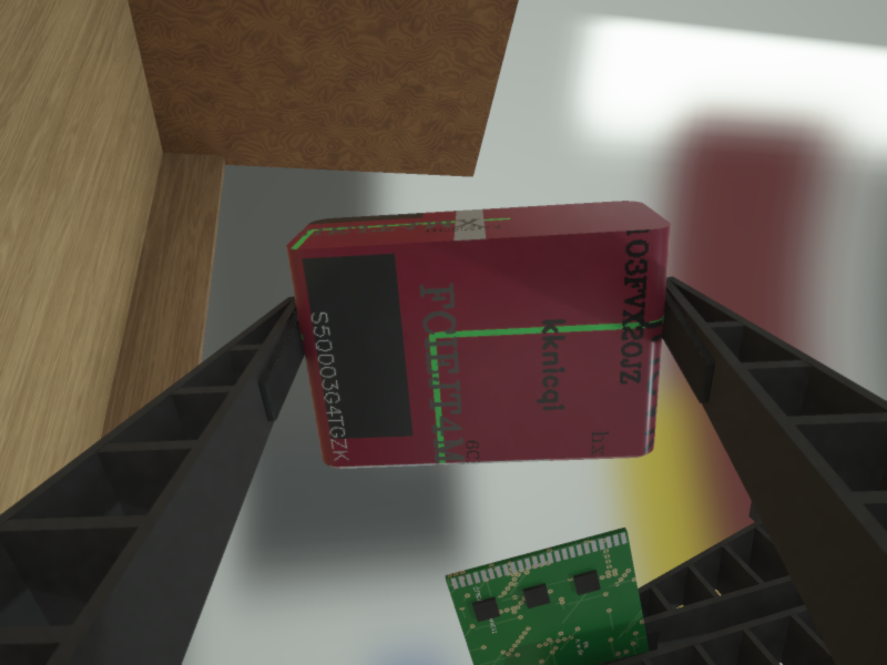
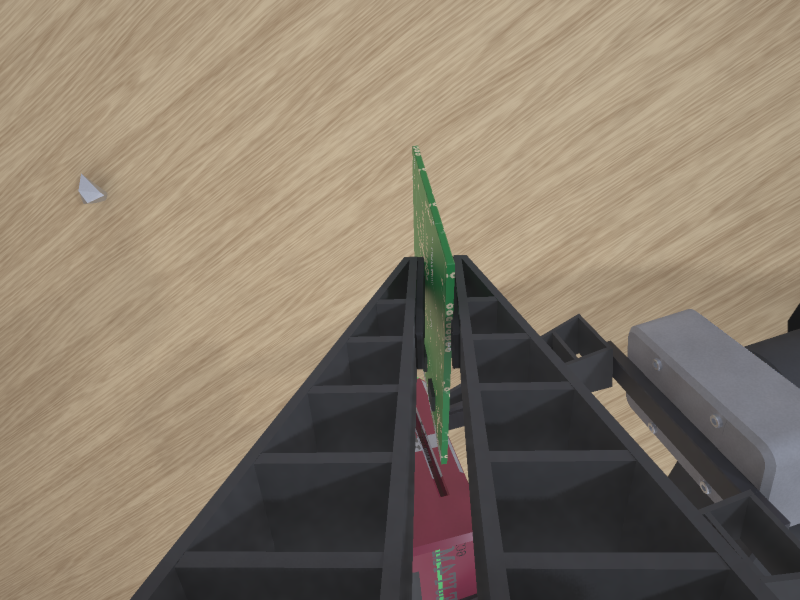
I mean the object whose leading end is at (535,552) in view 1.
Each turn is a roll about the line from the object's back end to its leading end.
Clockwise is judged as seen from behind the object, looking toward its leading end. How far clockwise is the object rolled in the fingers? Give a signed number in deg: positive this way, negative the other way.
-8
